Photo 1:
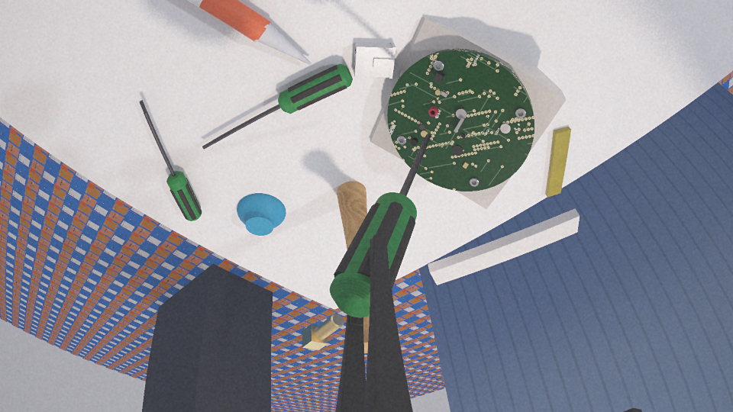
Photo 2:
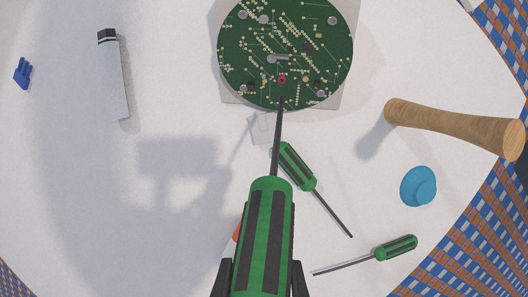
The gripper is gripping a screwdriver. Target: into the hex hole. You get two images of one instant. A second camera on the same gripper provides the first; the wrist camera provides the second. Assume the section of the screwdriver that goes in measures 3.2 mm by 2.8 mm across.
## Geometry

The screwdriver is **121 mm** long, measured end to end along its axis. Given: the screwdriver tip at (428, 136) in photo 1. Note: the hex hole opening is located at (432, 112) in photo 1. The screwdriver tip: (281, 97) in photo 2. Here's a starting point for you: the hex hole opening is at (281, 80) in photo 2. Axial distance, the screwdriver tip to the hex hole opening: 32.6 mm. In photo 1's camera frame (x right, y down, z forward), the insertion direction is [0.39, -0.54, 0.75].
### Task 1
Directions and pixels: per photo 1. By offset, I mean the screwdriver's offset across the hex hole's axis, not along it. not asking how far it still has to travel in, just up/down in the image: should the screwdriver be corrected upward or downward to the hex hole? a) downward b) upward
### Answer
b
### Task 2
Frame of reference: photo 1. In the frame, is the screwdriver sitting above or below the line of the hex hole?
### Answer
Below
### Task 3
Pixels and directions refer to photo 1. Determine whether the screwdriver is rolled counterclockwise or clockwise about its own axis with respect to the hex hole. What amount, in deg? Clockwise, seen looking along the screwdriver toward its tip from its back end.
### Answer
Hard to tell from this view: somewhere between 19° clockwise and 31° counterclockwise. A closer look or another angle would help.
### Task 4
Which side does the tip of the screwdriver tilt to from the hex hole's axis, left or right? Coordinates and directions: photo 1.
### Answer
left
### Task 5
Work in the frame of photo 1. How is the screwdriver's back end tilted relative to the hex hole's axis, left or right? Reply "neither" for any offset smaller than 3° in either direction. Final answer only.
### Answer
right
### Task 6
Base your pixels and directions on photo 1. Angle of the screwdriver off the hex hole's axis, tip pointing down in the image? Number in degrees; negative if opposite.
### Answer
1
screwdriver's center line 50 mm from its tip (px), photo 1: (409, 180)
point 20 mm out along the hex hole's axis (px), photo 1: (424, 123)
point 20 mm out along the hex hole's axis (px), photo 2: (281, 95)
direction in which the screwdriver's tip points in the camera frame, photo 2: [0.11, -0.63, 0.77]
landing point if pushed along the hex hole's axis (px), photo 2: (282, 73)
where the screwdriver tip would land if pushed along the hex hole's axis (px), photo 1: (440, 117)
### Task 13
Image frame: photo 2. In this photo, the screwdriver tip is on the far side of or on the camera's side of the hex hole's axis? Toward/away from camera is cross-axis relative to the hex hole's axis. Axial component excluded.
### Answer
camera's side
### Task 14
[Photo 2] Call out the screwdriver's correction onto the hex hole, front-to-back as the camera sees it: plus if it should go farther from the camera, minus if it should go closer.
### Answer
+6 mm
